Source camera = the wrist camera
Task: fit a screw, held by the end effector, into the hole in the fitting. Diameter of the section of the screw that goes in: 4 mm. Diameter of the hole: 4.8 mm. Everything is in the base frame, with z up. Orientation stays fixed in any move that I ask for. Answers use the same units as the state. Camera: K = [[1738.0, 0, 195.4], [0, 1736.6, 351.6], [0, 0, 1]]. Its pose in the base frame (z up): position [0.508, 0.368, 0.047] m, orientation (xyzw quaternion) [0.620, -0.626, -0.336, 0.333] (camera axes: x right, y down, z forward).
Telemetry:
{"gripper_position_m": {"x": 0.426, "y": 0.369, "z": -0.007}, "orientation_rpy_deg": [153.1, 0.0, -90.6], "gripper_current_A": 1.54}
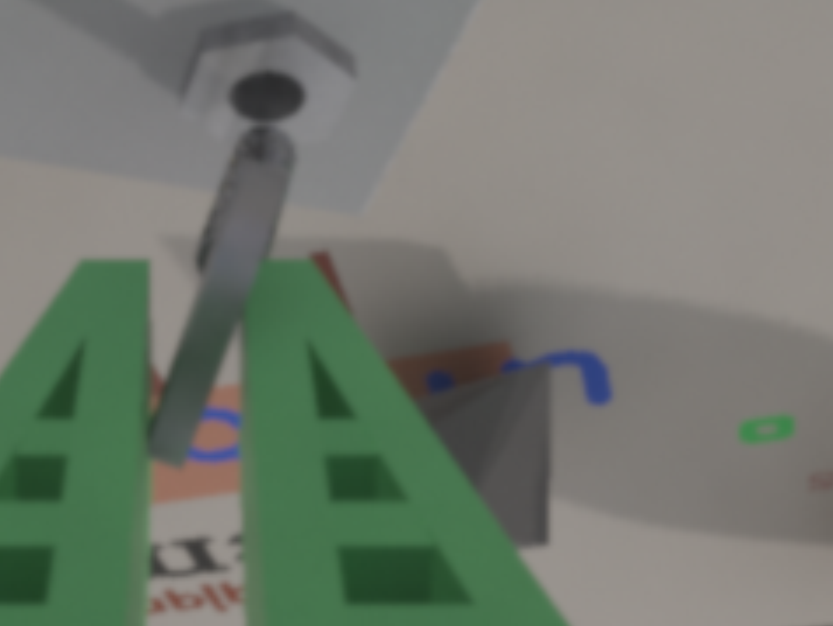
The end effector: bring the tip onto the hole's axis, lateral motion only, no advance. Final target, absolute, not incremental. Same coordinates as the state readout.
{"x": 0.428, "y": 0.369, "z": -0.007}

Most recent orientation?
[153.1, 0.0, -90.6]
